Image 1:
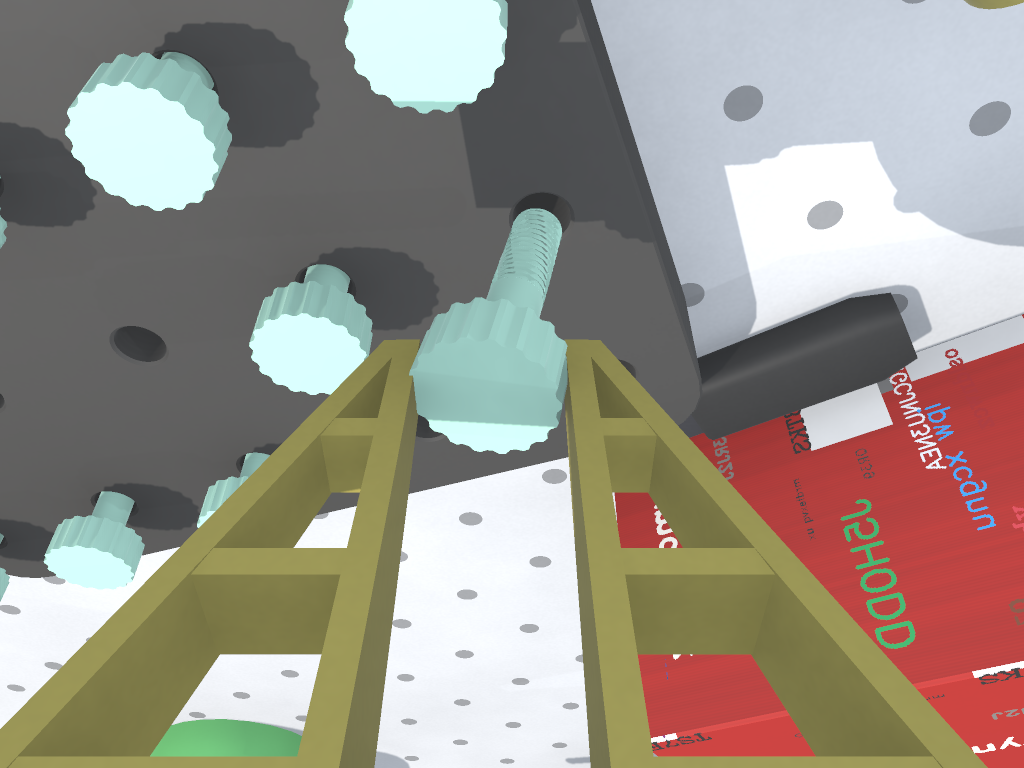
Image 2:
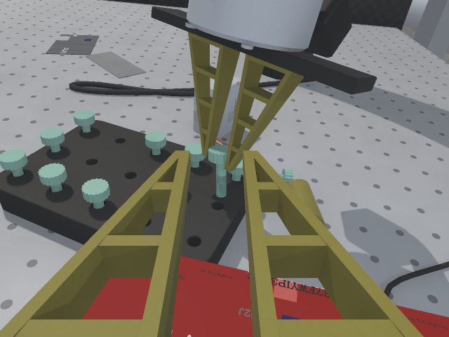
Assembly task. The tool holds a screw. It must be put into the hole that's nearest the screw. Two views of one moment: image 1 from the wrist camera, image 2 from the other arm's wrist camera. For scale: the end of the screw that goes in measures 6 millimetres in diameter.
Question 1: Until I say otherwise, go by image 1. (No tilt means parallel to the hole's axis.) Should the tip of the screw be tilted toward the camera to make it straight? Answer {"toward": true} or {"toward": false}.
{"toward": true}
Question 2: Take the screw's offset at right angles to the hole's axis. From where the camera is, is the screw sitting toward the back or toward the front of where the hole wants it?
front
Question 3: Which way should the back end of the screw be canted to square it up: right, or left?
It should be canted right.
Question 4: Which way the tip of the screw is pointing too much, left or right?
It points too much to the right.
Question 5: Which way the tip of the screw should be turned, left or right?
It should be turned to the left.
